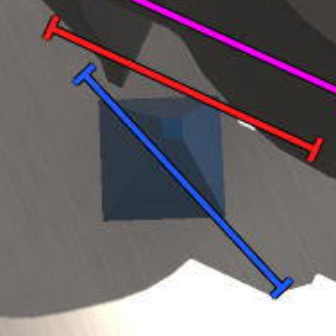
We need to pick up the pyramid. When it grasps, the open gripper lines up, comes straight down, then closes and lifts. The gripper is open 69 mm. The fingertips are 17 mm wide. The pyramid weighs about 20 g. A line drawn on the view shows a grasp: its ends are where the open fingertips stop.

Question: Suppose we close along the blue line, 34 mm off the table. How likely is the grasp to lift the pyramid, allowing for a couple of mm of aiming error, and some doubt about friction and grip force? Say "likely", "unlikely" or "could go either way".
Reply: likely
